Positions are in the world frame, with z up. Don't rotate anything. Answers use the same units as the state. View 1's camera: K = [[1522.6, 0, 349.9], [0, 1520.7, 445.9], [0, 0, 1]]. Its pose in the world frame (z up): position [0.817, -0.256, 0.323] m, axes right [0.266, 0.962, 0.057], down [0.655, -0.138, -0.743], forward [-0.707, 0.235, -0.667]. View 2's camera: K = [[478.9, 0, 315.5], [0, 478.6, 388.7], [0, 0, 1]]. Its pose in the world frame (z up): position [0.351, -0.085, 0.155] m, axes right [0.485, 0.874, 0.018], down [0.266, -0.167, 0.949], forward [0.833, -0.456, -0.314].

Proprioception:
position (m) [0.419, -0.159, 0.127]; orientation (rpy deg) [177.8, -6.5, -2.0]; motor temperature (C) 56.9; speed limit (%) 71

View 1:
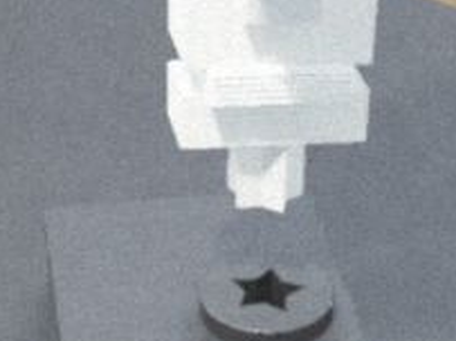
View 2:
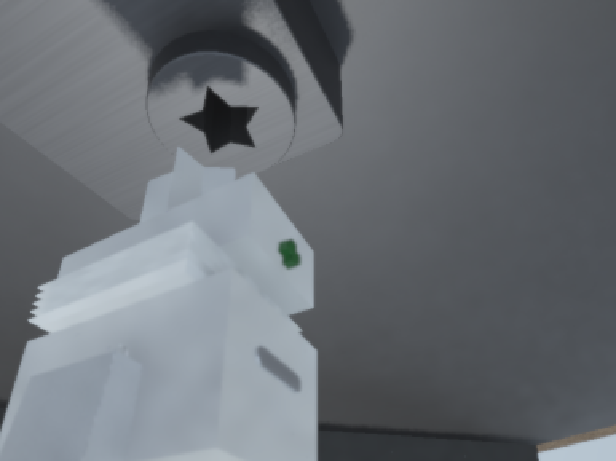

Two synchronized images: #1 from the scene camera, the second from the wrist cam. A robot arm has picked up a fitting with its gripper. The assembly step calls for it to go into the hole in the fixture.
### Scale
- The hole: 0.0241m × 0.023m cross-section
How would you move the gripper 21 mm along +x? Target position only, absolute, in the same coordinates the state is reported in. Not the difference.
[0.440, -0.159, 0.127]
